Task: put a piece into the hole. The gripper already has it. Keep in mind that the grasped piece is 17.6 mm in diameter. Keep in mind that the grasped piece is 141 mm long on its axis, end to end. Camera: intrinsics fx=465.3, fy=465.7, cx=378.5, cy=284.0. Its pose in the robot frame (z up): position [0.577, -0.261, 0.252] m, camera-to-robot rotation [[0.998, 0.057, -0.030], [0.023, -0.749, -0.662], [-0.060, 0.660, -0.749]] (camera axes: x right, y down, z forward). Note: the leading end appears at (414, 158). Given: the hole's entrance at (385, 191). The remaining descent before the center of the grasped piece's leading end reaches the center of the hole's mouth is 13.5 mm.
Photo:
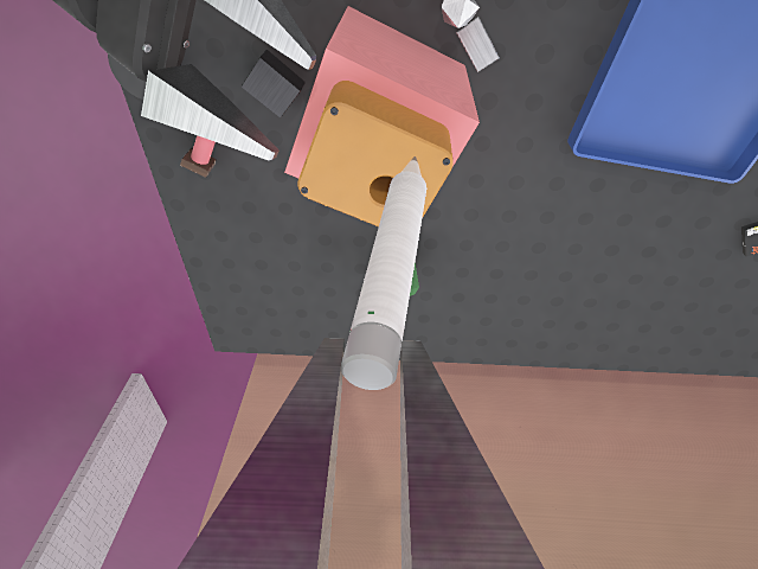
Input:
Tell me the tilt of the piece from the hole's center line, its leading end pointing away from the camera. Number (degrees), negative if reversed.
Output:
-2

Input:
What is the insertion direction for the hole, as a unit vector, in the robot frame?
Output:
[0.00, 0.00, -1.00]

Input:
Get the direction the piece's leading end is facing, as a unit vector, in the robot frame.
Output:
[0.10, 0.03, -0.99]

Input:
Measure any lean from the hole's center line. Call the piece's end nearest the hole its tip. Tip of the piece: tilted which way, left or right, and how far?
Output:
6° to the right

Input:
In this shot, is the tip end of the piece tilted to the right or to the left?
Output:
It's tilted to the right.

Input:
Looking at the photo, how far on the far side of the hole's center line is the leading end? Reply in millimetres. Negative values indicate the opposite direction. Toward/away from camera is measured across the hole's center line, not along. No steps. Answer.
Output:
-28.9

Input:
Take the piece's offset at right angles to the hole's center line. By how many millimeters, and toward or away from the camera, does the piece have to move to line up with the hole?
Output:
28.9 mm away from the camera.

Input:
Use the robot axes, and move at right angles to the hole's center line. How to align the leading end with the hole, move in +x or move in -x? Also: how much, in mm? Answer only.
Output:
-x, 15.2 mm
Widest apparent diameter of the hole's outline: 33 px
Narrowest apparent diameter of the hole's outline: 29 px
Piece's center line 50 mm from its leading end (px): (403, 210)
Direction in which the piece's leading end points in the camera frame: [0.16, -0.67, 0.72]
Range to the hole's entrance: 28.0 cm
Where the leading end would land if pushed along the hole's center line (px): (414, 146)
